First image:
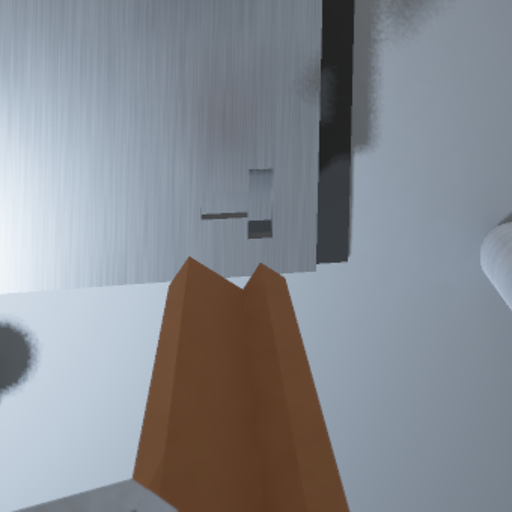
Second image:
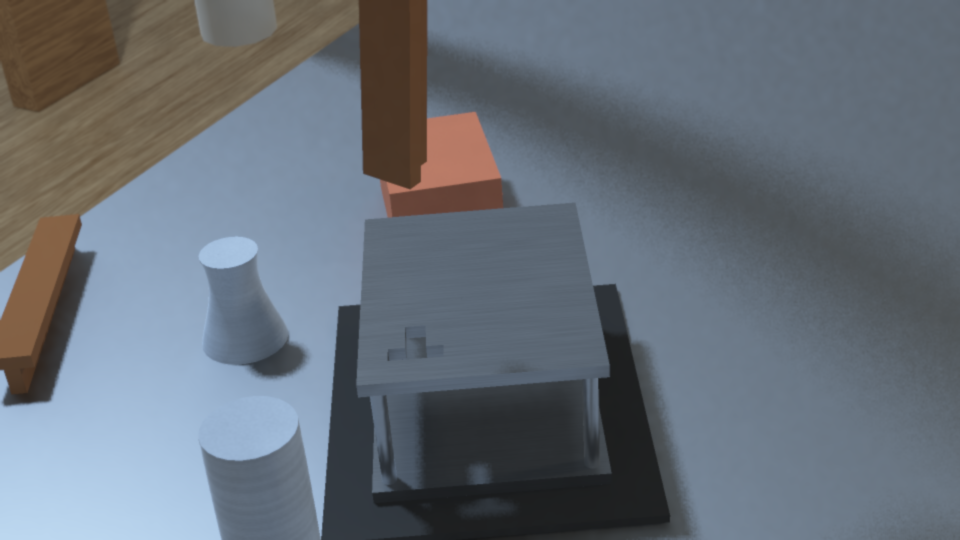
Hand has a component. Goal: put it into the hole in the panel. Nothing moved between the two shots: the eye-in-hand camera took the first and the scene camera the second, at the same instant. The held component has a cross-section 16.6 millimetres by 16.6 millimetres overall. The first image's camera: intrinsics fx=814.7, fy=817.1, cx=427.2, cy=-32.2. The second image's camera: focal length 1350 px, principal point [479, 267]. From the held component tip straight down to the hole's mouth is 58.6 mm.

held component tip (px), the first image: [218, 295]
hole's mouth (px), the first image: [237, 204]
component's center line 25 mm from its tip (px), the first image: [219, 348]
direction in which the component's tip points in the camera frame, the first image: [-0.25, 0.08, 0.97]
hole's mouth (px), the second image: [415, 342]
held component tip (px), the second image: [402, 170]
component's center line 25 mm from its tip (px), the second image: [402, 91]
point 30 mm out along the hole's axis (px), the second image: [406, 261]
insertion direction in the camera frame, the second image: [0.07, 0.84, 0.54]
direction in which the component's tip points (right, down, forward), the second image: [-0.02, 0.84, 0.54]
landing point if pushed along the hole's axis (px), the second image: [420, 332]
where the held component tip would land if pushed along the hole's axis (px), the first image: [218, 198]

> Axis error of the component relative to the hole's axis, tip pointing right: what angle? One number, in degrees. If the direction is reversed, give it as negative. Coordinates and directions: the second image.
-5

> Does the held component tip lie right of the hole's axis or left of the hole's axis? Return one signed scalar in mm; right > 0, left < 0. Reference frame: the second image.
+2

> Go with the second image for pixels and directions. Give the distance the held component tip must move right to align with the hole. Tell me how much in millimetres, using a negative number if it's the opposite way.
-2

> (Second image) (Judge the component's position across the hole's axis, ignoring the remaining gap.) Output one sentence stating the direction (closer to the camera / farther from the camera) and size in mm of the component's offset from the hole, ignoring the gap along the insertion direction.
The component is 5 mm farther from the camera.

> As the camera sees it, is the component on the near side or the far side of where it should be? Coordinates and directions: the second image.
the far side

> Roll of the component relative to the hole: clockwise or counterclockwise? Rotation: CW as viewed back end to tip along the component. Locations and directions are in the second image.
clockwise

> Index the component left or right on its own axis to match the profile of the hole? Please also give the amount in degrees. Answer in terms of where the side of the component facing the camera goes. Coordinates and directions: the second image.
34° right
